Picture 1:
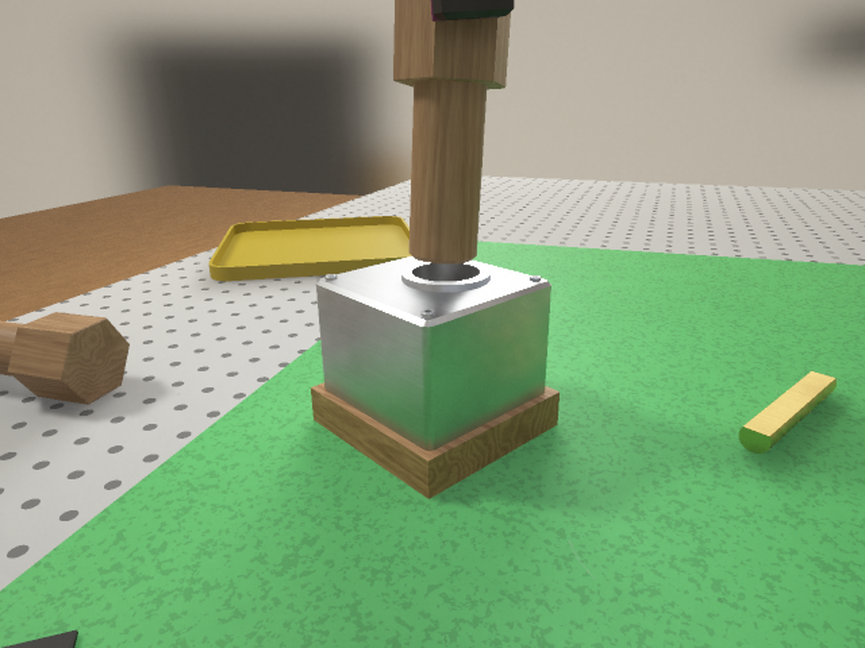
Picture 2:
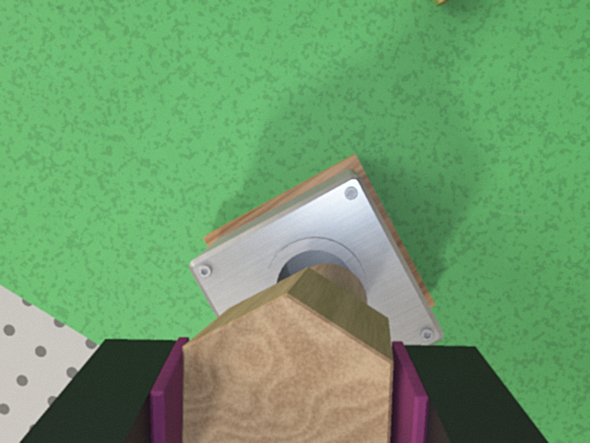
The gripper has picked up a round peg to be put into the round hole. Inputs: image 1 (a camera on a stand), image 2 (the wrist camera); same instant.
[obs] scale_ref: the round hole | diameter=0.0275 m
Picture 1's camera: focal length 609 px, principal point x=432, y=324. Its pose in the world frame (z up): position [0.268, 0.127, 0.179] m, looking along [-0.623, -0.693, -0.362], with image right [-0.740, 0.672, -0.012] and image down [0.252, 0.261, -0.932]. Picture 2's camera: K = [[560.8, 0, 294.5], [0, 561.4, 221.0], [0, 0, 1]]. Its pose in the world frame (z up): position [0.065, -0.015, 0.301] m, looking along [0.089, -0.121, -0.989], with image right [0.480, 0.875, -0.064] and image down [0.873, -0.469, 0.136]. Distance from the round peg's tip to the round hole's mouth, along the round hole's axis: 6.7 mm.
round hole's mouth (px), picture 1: x=446, y=271
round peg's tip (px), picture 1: x=442, y=258
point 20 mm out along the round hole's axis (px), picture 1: x=445, y=221
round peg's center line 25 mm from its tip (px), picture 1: x=445, y=193
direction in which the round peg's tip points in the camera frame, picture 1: [-0.04, 0.96, 0.28]
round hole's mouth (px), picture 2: x=315, y=288
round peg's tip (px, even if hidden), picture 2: x=328, y=301
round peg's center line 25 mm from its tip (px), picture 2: x=321, y=318
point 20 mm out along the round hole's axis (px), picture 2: x=313, y=304
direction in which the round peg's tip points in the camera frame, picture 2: [0.14, -0.06, 0.99]
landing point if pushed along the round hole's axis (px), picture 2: x=328, y=296
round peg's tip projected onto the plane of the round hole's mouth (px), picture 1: x=442, y=275

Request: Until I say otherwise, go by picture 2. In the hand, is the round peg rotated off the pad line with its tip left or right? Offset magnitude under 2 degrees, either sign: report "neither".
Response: right

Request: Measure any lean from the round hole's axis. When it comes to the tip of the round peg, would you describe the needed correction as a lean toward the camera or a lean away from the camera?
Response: Toward

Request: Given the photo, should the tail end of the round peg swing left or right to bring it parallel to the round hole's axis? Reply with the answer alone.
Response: right

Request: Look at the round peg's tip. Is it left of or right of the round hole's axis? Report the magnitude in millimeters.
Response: 5 mm right

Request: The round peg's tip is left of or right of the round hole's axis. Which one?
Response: right

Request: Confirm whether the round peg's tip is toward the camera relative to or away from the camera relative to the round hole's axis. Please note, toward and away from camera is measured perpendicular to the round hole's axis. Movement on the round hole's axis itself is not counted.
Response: away

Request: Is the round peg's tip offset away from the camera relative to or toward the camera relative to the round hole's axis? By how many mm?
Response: 2 mm away
